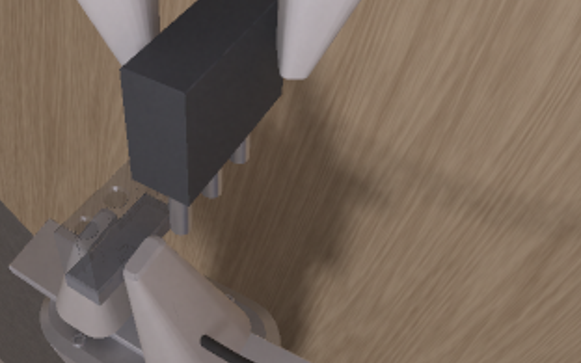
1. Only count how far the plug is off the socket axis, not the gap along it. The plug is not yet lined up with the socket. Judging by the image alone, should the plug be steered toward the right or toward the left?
Toward the left

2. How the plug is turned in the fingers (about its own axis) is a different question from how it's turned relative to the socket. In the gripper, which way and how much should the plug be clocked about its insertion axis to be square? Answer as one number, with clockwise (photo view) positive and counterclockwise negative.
-30.9°

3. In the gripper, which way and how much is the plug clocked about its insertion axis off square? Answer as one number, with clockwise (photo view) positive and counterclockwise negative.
30.9°

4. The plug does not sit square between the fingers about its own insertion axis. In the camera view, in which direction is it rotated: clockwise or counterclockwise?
Clockwise

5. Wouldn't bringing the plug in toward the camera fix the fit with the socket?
No
